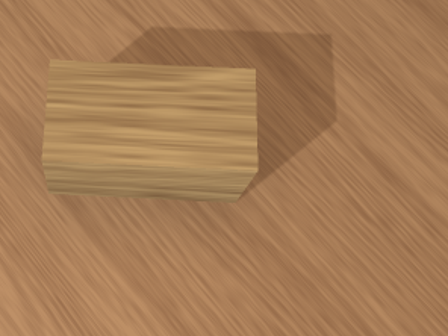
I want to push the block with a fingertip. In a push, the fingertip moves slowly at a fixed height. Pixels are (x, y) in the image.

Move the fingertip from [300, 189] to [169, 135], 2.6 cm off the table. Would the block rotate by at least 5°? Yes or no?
No
